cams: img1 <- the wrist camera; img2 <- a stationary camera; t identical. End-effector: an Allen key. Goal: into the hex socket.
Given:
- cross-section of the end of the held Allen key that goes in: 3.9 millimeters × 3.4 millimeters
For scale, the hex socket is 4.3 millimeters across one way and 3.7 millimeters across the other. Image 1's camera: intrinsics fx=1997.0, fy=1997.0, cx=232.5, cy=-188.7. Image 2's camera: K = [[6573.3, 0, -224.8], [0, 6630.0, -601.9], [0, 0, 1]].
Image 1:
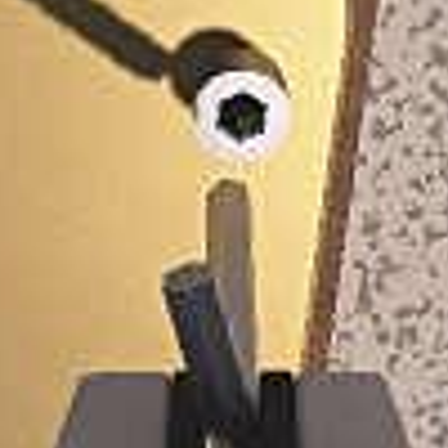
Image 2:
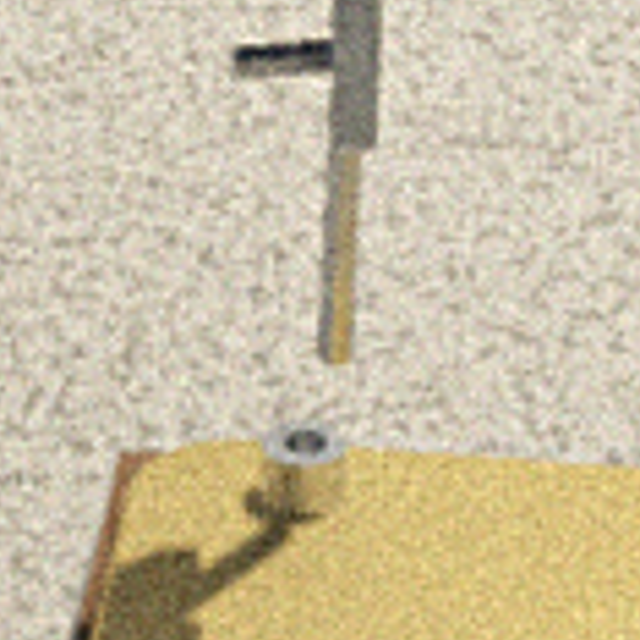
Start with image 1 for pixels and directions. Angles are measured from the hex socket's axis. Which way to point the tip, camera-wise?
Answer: Away from the camera.
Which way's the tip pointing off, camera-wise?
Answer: Toward the camera.
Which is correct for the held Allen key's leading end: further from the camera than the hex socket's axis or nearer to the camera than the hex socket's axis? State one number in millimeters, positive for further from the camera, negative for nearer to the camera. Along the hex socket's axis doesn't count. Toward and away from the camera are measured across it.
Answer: 2.9
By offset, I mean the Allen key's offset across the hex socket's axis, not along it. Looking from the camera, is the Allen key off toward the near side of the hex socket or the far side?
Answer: Far side
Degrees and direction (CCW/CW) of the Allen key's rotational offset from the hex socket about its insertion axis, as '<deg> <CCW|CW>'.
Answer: 21 CCW
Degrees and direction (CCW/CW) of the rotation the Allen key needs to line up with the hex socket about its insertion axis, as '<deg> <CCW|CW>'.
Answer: 21 CW
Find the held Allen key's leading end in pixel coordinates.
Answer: (229, 196)
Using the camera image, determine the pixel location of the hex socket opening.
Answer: (241, 116)
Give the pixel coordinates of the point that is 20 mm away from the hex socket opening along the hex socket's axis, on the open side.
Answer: (245, 214)
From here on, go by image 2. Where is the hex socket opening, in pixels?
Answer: (304, 441)
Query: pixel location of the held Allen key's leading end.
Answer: (335, 359)
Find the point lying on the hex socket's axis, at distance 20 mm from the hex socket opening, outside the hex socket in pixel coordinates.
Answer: (305, 265)
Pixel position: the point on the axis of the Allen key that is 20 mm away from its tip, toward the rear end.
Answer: (344, 181)
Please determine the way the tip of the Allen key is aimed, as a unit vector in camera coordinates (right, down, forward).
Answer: [-0.01, 0.92, 0.40]
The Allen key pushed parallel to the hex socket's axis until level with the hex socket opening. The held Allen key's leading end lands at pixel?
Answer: (334, 448)
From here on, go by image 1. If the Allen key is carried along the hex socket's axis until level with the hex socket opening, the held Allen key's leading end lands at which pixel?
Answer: (228, 148)
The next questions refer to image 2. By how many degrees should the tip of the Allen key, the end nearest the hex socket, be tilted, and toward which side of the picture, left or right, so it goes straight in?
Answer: 2° to the right
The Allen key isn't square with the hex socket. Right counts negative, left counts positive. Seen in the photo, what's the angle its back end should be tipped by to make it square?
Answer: 2°
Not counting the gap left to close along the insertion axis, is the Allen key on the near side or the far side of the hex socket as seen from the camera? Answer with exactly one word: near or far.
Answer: near
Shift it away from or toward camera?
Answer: Away
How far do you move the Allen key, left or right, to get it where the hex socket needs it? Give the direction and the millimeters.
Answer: 3.0 mm left
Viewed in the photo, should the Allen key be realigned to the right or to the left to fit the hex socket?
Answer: Left
